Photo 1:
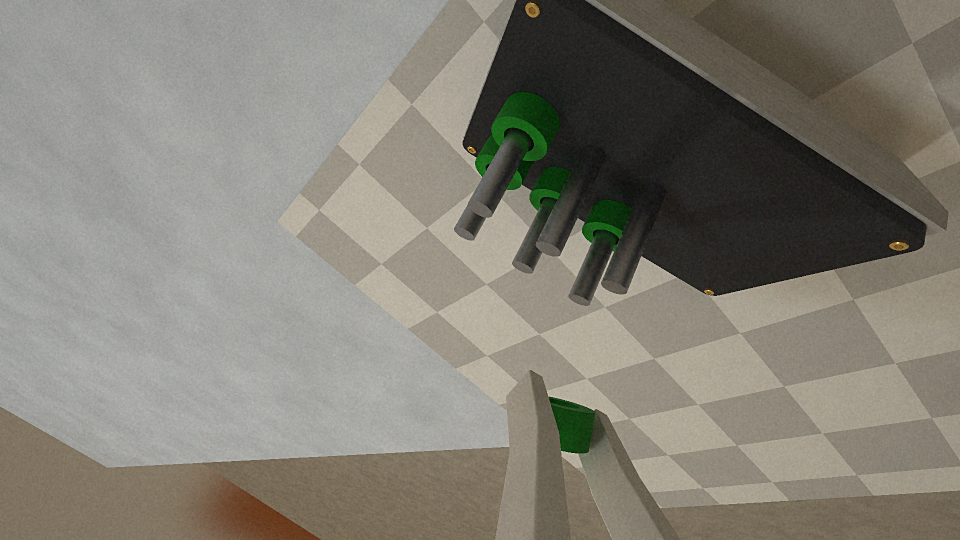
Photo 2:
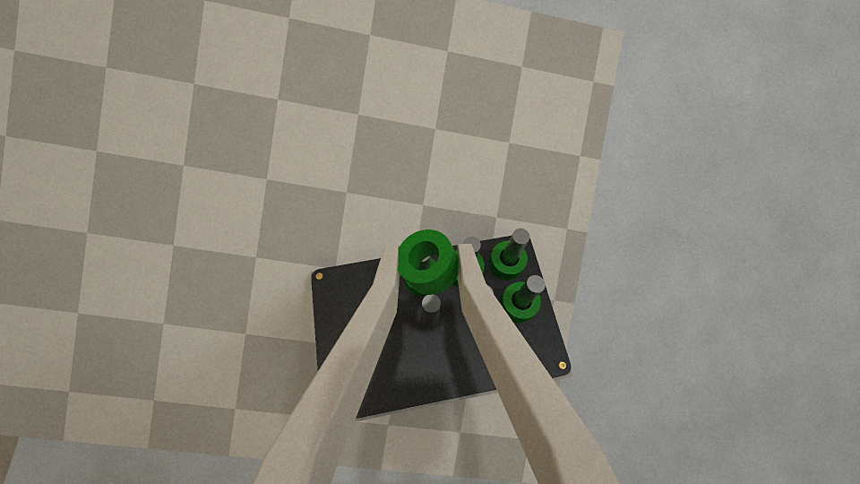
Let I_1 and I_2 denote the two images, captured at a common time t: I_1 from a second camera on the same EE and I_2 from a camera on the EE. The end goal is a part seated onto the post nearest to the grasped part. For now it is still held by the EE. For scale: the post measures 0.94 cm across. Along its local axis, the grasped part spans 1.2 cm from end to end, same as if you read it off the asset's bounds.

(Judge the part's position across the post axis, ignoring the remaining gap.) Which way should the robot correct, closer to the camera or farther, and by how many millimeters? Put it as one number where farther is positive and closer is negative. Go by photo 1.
-2.3 mm

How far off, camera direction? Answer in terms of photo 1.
2.3 mm too far from the camera.

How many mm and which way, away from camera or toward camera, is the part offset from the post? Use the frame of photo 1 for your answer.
2.3 mm away from the camera.

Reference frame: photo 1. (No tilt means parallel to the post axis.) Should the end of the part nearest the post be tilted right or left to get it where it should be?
right

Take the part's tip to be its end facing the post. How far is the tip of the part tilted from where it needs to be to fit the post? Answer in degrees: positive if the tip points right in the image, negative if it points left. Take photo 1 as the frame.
-11°

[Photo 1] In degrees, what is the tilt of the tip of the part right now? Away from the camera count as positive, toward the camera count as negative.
-14°

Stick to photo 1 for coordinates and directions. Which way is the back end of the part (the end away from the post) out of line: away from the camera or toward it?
Away from the camera

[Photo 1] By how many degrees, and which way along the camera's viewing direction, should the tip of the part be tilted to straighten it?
14° away from the camera

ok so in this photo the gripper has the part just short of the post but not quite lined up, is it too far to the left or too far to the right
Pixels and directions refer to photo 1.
too far to the left

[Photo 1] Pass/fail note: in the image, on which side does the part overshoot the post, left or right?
Left

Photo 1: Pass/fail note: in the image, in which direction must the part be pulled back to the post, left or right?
Right
